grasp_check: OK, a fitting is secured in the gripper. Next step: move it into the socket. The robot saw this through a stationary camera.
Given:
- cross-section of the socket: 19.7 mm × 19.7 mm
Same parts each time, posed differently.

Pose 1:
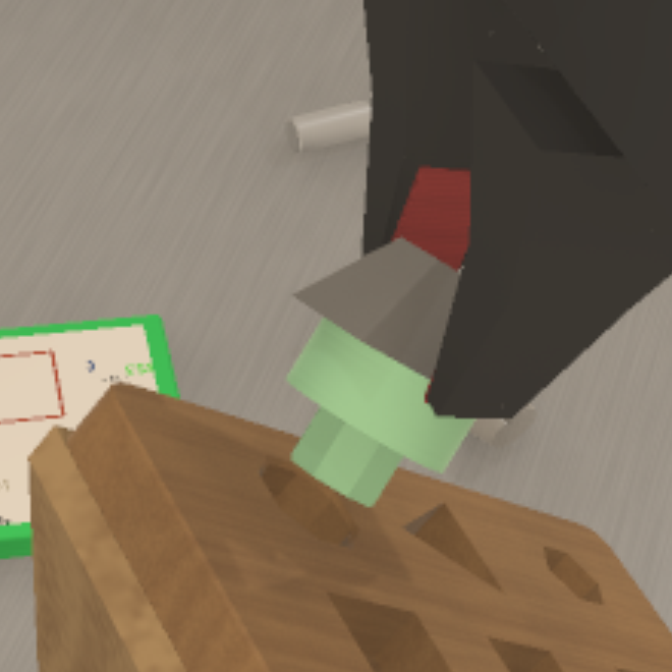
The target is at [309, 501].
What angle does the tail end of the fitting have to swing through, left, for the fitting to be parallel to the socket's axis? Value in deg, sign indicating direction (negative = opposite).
-10
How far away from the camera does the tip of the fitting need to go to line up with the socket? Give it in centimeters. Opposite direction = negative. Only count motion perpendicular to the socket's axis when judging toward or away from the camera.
0.29
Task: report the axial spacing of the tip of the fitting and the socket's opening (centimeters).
0.68 cm

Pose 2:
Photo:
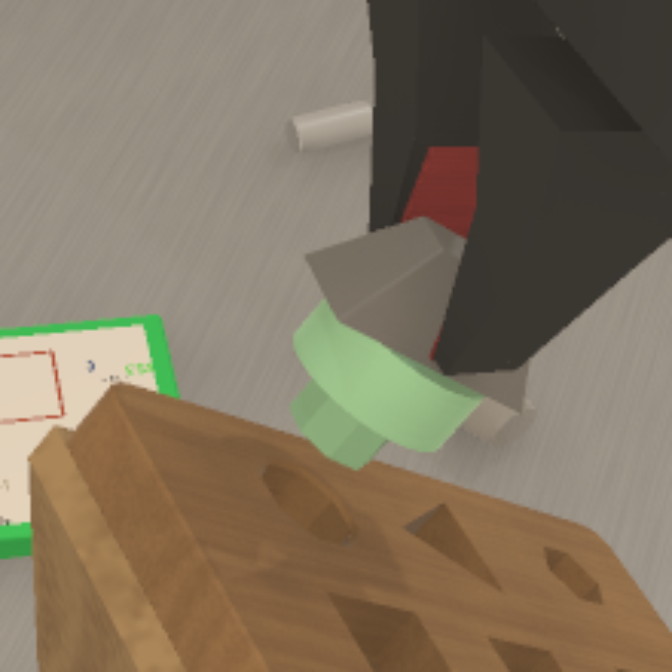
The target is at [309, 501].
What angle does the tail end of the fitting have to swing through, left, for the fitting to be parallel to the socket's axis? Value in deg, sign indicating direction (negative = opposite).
0
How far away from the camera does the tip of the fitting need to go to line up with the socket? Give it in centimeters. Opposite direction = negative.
-0.44
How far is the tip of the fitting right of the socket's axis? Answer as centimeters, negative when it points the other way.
-0.53
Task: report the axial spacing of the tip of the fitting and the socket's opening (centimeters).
1.03 cm

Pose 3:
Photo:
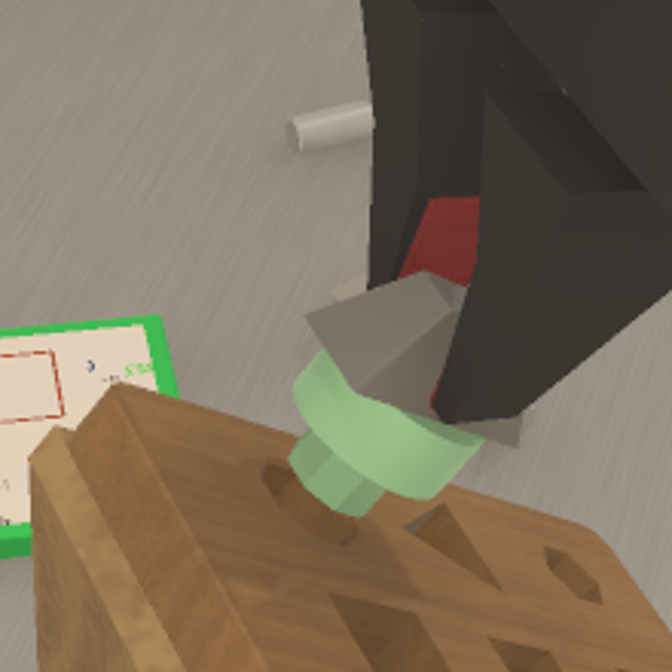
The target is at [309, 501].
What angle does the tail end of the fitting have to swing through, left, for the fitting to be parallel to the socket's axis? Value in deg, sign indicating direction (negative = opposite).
0
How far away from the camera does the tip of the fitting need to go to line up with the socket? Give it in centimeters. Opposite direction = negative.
0.00
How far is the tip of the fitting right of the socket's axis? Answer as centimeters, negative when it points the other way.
0.00
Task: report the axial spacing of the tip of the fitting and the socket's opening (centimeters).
0.49 cm

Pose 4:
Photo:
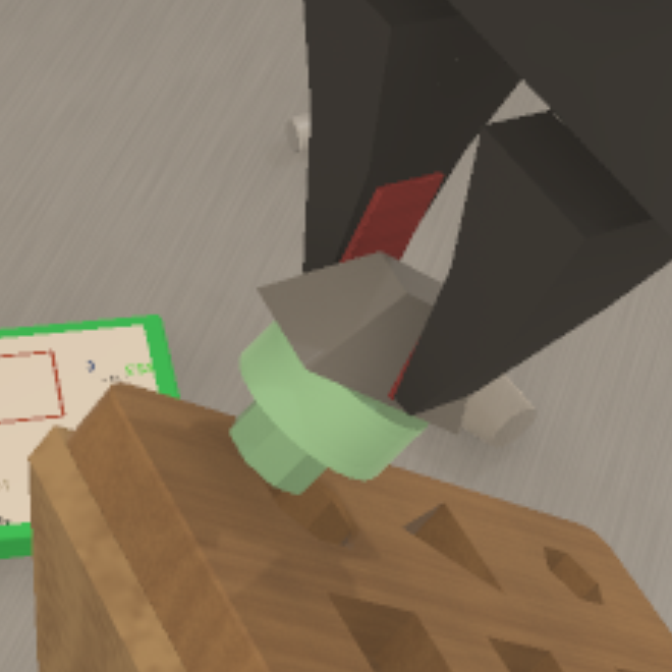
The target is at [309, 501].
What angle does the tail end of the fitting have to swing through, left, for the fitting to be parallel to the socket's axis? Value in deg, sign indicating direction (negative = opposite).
4
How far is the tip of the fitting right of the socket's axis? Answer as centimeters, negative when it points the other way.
-1.11
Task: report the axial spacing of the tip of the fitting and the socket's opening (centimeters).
0.17 cm

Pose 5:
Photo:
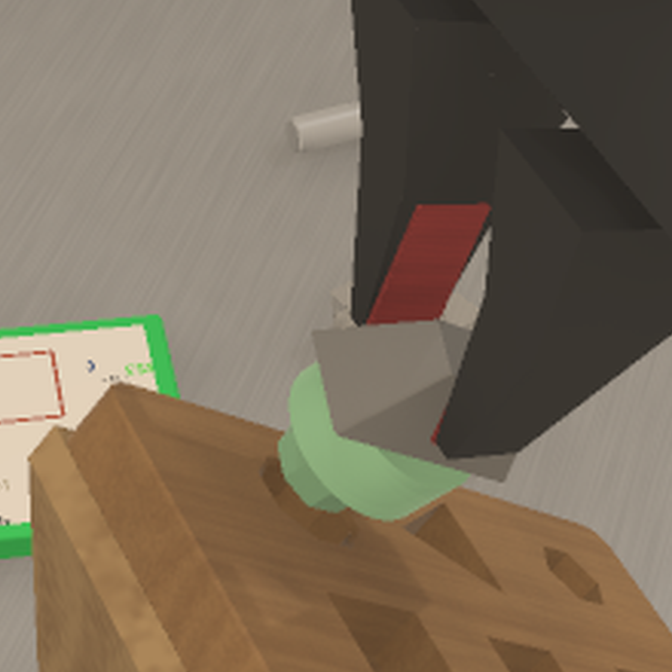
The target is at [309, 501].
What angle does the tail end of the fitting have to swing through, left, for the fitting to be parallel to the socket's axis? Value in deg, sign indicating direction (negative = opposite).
14
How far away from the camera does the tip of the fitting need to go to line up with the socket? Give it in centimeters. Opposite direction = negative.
-0.48
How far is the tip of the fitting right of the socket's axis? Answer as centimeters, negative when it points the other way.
-0.36
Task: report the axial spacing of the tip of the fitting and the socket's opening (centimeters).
0.31 cm

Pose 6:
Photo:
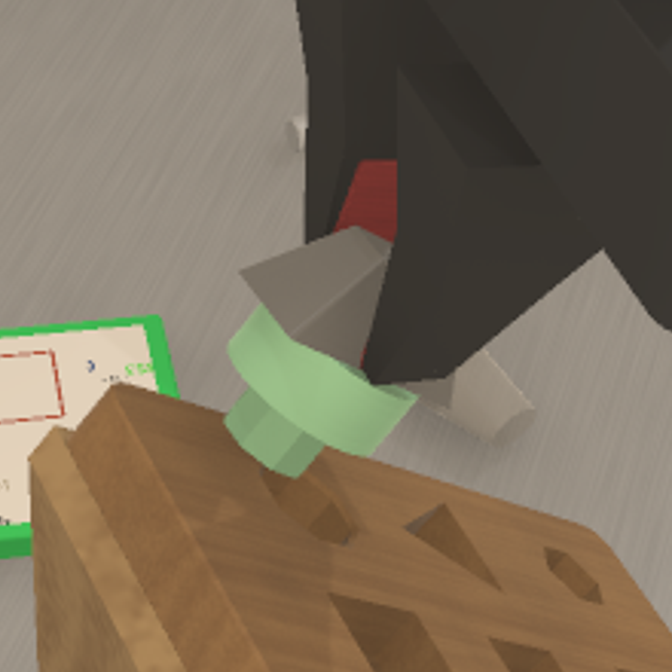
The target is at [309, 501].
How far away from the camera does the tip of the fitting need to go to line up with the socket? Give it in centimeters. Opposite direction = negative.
-0.30
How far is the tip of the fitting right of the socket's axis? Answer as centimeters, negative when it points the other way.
-1.32
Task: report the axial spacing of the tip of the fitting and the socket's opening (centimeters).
0.09 cm

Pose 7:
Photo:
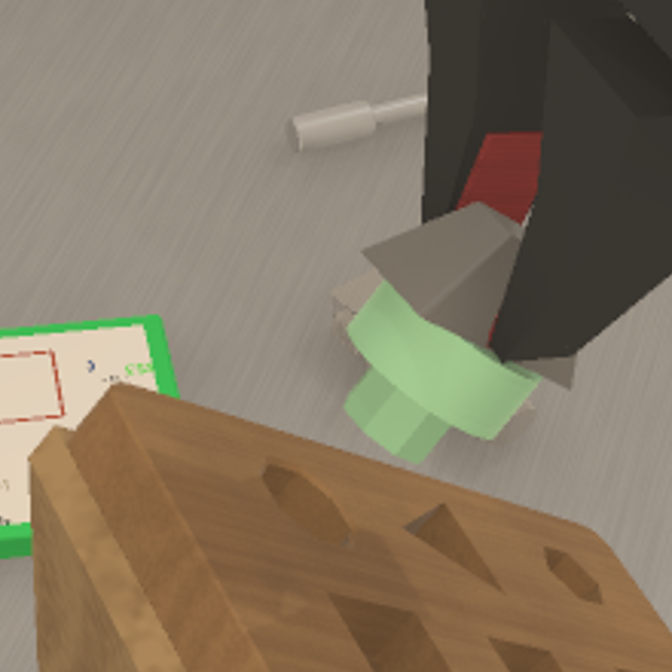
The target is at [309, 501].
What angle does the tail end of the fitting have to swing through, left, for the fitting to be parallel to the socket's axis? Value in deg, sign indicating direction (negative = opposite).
-3
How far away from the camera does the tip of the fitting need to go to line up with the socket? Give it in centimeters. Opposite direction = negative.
0.16
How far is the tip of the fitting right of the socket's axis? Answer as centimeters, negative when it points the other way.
0.13
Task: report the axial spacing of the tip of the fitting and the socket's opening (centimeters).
1.99 cm
